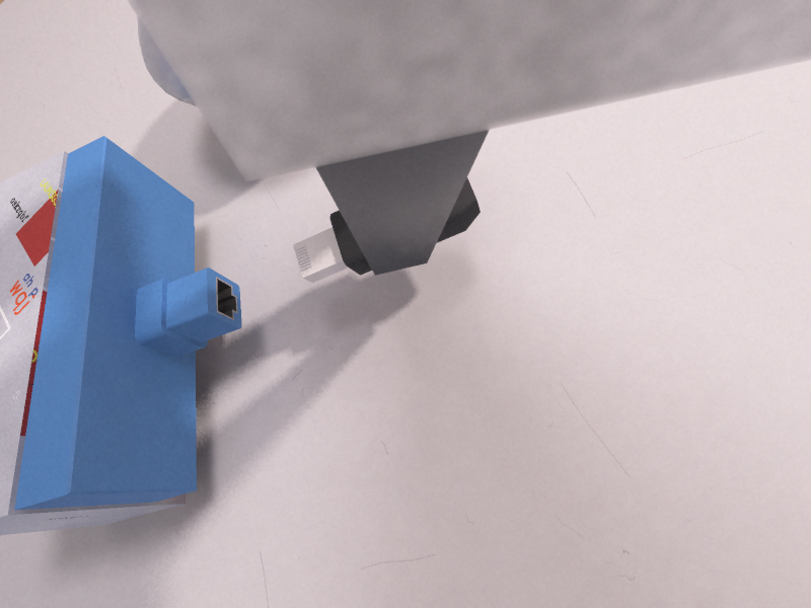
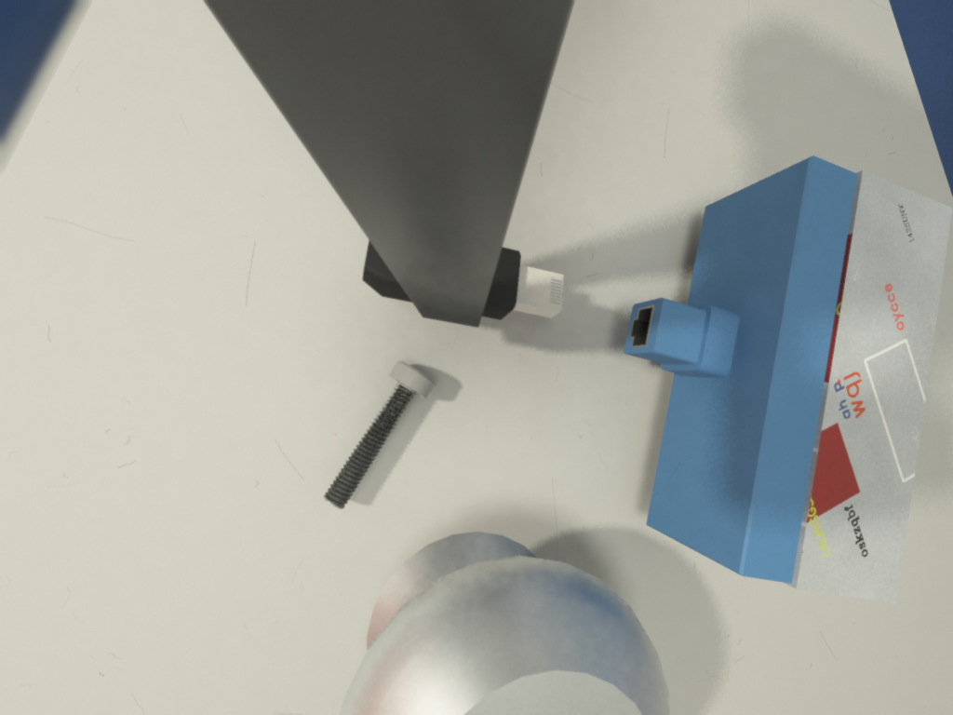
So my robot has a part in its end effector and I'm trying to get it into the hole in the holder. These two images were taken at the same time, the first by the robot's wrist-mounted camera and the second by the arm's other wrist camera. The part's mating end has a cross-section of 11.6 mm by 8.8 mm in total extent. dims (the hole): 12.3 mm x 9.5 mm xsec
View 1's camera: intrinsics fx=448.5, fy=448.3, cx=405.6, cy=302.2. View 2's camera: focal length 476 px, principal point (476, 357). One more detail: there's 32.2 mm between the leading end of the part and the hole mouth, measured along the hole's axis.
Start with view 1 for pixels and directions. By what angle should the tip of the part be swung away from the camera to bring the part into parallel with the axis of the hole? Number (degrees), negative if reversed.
+2

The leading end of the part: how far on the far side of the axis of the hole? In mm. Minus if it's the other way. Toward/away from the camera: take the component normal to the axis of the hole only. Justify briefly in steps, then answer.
View 1: tip at (302, 264), hole at (224, 298)
View 2: tip at (558, 296), hole at (642, 326)
Let g be the gap along the axis, d the offset away from view 1's camera, and s the offset downward in view 1
s ≈ -1.6 mm
In view 1 it looks 25.1 mm out along the axis: 0.84 g + 0.54 d = 25.1
In view 2 it looks -1.8 mm across the axis (down is positive): 0.75 d - 0.66 s = -1.8
Solving: g = 32.3 mm, d = -3.8 mm
So: -3.8

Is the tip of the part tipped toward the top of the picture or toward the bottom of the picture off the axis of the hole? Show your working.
Tip at (302, 264)
50 mm back along its center line: (449, 199)
If it were straight, that would be at (452, 207)
The difference has a component of 8.7 px toward the top of the picture
At about 3.45 px/mm, that's 8.7 / 3.45 = 2.5 mm
Its rear end leans asin(2.5 / 50) = 3° that way, so its tip points toward the bottom of the picture
So: Down

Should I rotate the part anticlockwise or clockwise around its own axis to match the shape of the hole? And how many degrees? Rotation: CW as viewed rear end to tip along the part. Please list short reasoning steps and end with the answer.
Across its tip, its midline runs from (297, 248) to (307, 280)
Matched to the hole, that would run from (299, 249) to (305, 279)
So it's rolled about 10° anticlockwise
So: Clockwise, 10°
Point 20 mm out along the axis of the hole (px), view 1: (276, 279)
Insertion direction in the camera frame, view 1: [-0.93, 0.31, 0.21]
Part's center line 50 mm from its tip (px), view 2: (391, 260)
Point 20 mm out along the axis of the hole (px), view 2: (587, 311)
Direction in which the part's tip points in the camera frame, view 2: [0.96, 0.17, 0.24]
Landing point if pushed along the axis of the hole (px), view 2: (650, 323)
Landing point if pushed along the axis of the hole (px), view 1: (216, 296)
